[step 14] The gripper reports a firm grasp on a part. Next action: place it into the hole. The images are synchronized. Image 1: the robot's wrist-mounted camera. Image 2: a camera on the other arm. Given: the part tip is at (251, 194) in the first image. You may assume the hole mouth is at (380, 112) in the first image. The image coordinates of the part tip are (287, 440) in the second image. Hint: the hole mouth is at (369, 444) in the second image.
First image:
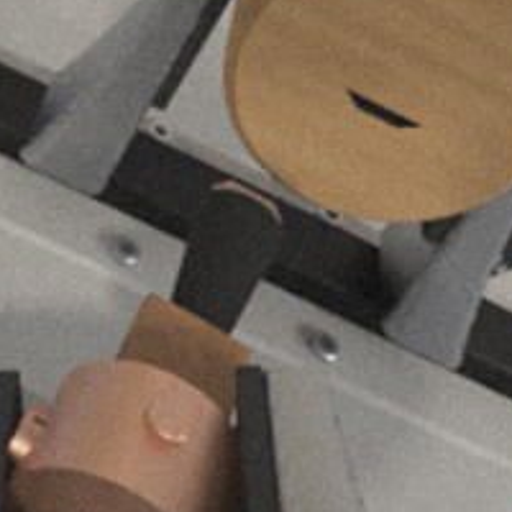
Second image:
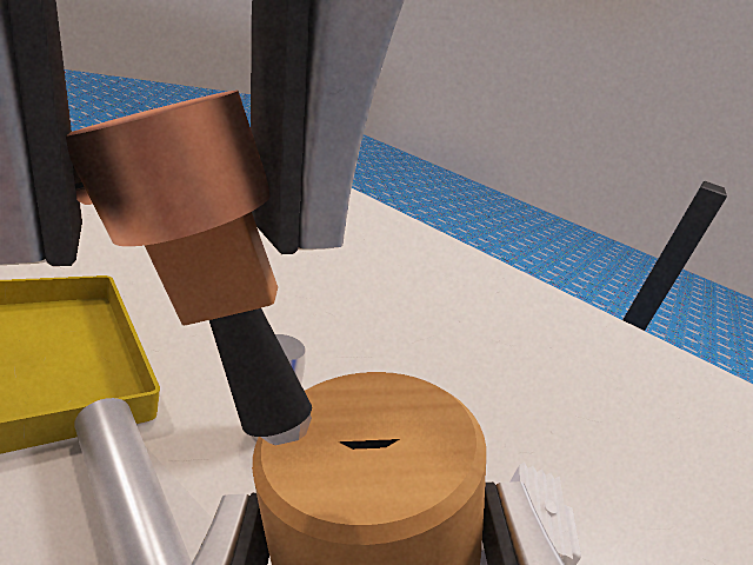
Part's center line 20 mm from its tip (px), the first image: (203, 308)
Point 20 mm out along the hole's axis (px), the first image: (386, 217)
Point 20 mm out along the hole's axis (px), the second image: (362, 350)
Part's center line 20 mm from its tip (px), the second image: (242, 331)
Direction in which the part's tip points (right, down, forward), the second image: [0.22, 0.87, 0.45]
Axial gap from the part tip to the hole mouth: 12 mm
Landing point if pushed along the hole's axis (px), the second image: (296, 498)
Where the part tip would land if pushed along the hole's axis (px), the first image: (258, 135)
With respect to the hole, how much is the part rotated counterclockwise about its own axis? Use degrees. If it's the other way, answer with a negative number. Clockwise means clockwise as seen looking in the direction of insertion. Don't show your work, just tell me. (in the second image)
+4
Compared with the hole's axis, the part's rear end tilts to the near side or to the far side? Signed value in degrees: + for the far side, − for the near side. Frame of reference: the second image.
-1
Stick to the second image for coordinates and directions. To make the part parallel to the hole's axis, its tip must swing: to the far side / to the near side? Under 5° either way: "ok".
ok
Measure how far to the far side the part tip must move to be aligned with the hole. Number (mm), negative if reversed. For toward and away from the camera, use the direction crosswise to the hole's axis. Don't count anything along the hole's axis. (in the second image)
+9
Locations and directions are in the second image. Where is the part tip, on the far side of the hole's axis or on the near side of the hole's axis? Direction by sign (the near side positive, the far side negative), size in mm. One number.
+9
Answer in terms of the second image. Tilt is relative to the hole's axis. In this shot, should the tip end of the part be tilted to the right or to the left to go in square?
It should be tilted to the left.
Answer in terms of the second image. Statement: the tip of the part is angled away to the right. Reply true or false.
true
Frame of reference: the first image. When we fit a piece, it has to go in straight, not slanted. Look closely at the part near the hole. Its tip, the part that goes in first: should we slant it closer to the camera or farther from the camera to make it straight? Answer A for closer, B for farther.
A
